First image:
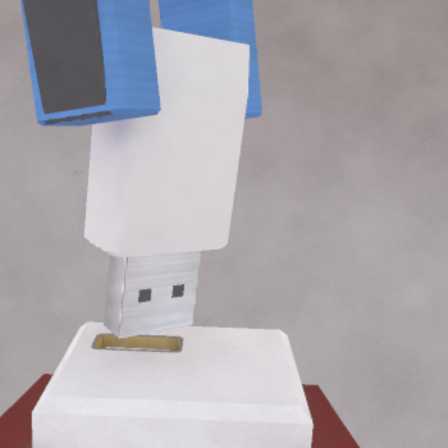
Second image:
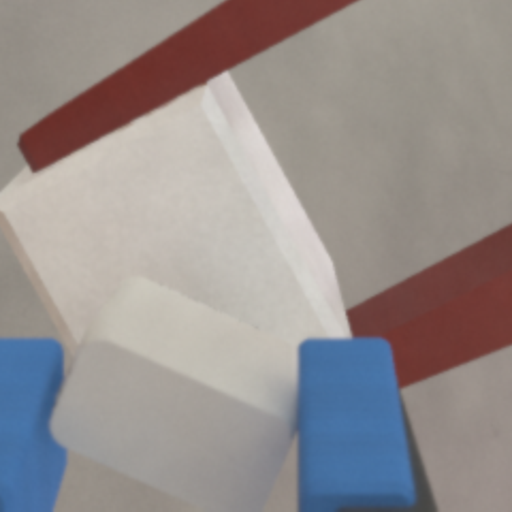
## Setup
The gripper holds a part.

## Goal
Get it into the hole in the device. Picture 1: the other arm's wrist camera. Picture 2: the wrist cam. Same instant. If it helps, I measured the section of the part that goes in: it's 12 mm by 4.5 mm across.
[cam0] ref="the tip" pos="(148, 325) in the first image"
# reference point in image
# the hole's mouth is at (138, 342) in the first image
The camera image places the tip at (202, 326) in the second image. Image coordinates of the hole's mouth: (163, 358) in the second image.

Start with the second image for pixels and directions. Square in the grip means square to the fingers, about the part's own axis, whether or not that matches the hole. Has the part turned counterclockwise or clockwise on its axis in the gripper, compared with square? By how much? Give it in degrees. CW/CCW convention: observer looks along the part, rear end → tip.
clockwise, 24°
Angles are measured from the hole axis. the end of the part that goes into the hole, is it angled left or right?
right
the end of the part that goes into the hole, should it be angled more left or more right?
left
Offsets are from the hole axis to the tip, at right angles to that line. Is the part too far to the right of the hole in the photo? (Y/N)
Y
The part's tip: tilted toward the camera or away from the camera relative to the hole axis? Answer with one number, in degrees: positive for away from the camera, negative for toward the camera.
4
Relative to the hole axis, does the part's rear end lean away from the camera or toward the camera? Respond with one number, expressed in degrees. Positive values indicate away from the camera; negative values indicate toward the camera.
-4
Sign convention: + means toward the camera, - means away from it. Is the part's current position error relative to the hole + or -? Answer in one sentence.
The error is +.
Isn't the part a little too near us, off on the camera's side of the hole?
Yes
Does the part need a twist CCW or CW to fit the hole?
It needs a 37° twist CW.
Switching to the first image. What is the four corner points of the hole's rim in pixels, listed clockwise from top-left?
(100, 334), (180, 338), (178, 351), (94, 347)
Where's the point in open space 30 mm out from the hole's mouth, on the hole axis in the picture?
(141, 144)
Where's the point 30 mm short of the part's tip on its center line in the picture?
(172, 108)
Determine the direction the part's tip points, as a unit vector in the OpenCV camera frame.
[-0.13, 0.96, 0.24]
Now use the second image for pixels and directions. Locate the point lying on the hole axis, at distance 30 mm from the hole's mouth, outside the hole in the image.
(140, 464)
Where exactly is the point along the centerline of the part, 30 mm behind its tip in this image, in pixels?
(180, 401)
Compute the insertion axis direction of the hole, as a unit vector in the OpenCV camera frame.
[-0.03, -0.04, 1.00]
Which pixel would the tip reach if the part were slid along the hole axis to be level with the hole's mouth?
(204, 312)
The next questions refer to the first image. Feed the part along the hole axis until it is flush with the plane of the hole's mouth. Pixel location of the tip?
(148, 362)
